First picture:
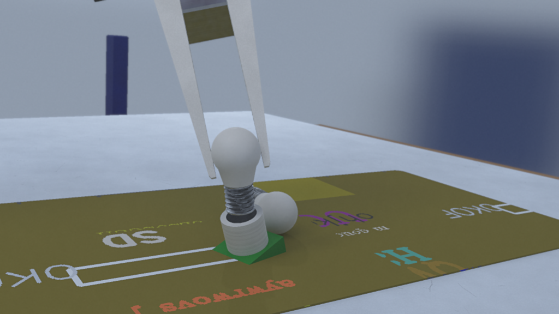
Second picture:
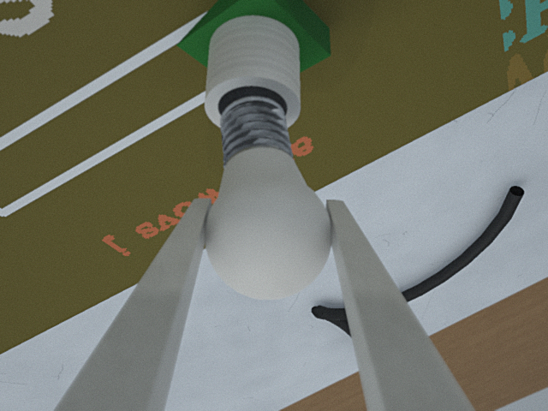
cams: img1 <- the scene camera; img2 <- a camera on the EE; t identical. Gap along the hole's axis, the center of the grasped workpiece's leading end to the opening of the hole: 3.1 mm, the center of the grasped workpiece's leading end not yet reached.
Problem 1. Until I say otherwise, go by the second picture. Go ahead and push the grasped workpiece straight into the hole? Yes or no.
No. Tilt the grasped workpiece's tail end 7 deg left and 7 deg to the far side, pivoting on its leading end. Then push it straight in.
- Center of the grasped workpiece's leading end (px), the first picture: (240, 209)
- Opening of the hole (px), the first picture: (241, 214)
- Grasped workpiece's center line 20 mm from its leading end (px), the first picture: (238, 177)
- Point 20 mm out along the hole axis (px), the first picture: (234, 184)
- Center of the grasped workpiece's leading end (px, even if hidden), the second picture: (252, 118)
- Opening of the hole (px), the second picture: (252, 108)
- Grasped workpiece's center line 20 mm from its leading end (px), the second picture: (261, 181)
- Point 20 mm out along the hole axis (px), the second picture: (250, 176)
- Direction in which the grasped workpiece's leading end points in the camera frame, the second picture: [-0.12, -0.82, 0.56]
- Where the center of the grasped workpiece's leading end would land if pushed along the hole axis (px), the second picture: (253, 108)
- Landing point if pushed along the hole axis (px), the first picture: (241, 214)
